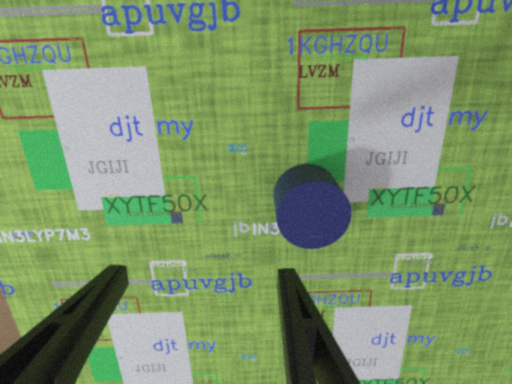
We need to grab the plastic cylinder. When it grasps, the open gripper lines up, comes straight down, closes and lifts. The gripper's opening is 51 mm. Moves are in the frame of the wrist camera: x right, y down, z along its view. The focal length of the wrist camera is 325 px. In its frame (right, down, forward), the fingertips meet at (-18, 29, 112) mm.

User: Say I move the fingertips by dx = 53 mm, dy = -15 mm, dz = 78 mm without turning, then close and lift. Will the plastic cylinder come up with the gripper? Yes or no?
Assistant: Yes

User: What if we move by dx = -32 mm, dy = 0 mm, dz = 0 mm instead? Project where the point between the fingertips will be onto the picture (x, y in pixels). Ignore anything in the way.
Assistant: (108, 275)

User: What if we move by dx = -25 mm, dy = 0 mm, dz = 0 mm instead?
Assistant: (129, 275)
